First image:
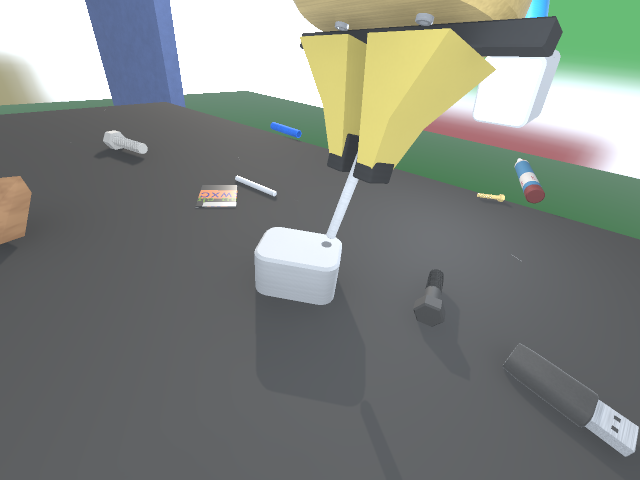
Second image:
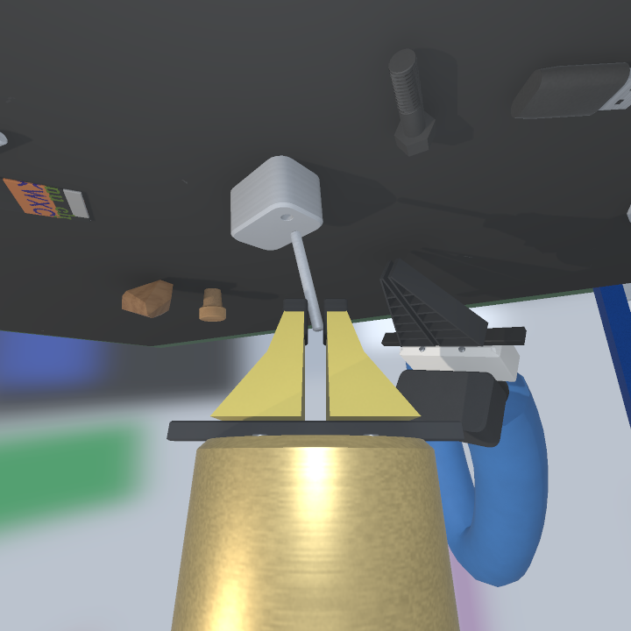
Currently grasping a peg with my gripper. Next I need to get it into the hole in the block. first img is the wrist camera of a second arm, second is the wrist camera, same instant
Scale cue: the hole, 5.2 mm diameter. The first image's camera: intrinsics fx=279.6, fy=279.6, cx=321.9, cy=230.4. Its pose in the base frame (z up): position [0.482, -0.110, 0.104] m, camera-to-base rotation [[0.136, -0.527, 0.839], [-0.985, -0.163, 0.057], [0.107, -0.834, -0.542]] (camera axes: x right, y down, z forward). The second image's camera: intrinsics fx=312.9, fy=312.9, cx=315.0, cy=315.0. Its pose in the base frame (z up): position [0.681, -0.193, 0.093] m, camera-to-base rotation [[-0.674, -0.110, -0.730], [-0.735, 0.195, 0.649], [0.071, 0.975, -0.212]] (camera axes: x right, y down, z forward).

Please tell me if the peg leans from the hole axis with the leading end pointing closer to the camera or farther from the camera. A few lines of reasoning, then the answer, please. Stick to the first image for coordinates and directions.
If it were straight, the peg would be seen about 56° from end-on
It's seen about 55° from end-on
Its back end leans 56 - 55 = 1° closer to the camera, so its leading end points farther from the camera
Answer: Farther
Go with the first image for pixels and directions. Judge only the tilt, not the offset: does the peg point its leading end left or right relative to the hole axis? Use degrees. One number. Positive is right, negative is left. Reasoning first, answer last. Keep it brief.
Leading end at [330, 236]
30 mm back along its center line: [351, 182]
If it were straight, that would be at [338, 178]
The difference has a component of 13.1 px right
At about 2.39 px/mm, that's 13.1 / 2.39 = 5.5 mm
Its back end leans asin(5.5 / 30) = 11° that way, so its leading end points left
Answer: -11
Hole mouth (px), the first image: [326, 244]
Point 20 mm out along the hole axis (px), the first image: [331, 209]
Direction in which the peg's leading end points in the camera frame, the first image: [-0.28, 0.77, 0.57]
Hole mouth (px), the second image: [286, 217]
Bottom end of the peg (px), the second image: [295, 232]
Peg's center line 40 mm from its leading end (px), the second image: [316, 319]
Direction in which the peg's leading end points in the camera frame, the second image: [-0.23, -0.92, 0.31]
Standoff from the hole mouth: 6.7 mm
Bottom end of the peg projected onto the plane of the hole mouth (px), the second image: [294, 218]
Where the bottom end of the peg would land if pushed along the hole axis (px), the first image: [328, 248]
